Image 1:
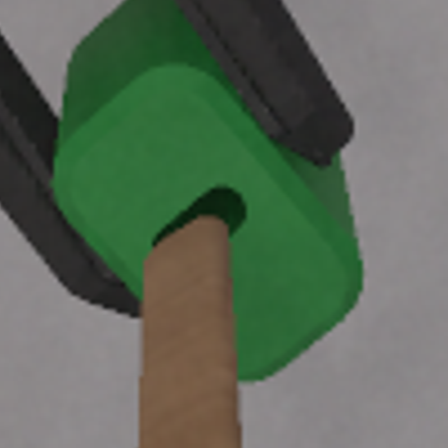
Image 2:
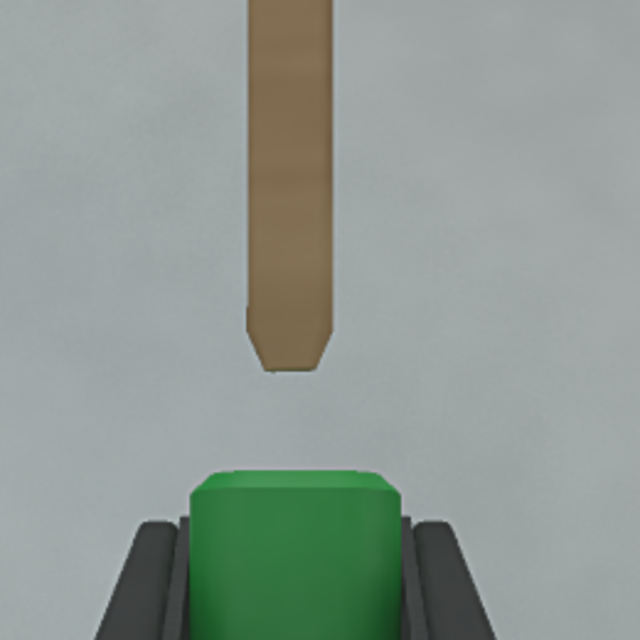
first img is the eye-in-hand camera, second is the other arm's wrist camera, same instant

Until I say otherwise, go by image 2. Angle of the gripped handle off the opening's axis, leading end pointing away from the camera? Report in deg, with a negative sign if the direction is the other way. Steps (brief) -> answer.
Leading end at (290, 369)
30 mm back along its center line: (290, 83)
If it were straight, that would be at (290, 83)
The difference has a component of 0.0 px away from the camera
At about 4.1 px/mm, that's 0.0 / 4.1 = 0.0 mm
Its tail end leans asin(0.0 / 30) = 0° that way
Answer: 0
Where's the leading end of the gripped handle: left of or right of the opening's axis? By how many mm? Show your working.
Leading end at (290, 369), opening at (299, 487)
Gap along the axis ≈ 11.6 mm
Pushed straight in, it lands at (290, 483)
Its miss has a component of 9.8 px left
Scale that way ≈ 9.74 px/mm
Offset = 9.8 / 9.74 = 1.0 mm
Answer: 1.0 mm left
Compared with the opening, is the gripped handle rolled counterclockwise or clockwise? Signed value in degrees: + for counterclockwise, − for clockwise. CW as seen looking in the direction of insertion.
-9
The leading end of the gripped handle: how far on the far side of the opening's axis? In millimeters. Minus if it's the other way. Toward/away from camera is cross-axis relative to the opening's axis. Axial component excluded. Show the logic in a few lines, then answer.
Image 2: leading end at (290, 369), opening at (299, 487)
Image 1: leading end at (185, 236), opening at (199, 230)
Let g be the gap along the axis, d the offset away from image 2's camera, and s the offset to the right in image 2
s ≈ -1.0 mm
In image 2 it looks 11.9 mm out along the axis: 0.99 g - 0.12 d = 11.9
In image 1 it looks 0.6 mm out along the axis: 0.31 g + 0.74 d + 0.6 s = 0.6
Solving: g = 11.6 mm, d = -3.2 mm
Answer: -3.2
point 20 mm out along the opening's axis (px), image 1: (201, 298)
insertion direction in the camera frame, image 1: [-0.02, -0.53, 0.84]
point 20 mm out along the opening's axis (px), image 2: (299, 297)
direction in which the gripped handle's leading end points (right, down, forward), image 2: [0.00, 1.00, -0.06]
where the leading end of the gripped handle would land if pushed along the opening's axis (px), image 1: (185, 199)
